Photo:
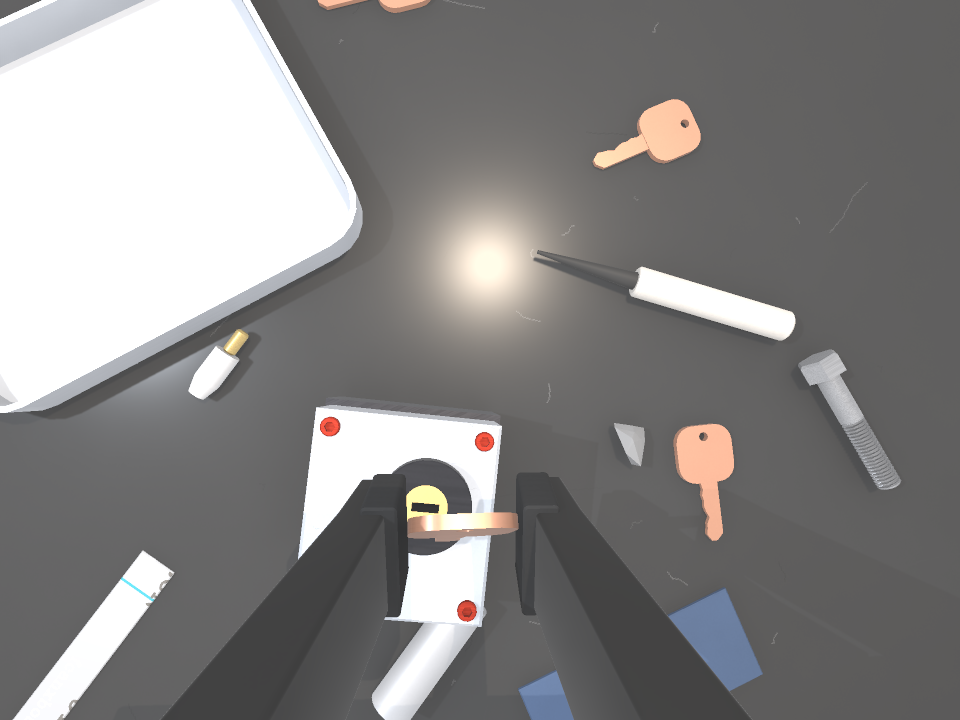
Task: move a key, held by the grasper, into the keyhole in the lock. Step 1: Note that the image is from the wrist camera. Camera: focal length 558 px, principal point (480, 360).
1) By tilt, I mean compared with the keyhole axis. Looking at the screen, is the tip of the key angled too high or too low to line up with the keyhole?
Too low

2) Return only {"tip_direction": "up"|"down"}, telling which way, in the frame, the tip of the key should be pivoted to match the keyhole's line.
{"tip_direction": "up"}

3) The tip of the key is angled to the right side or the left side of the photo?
It is angled to the left side.

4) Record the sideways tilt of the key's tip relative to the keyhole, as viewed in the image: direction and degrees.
Left, 3.7°

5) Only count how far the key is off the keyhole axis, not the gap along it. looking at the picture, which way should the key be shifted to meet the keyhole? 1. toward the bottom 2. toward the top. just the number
2

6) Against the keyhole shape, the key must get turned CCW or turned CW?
CW

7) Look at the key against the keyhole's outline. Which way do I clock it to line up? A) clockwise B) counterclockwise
A

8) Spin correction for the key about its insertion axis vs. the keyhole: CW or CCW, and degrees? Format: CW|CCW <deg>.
CW 6.9

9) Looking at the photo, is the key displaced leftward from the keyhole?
No
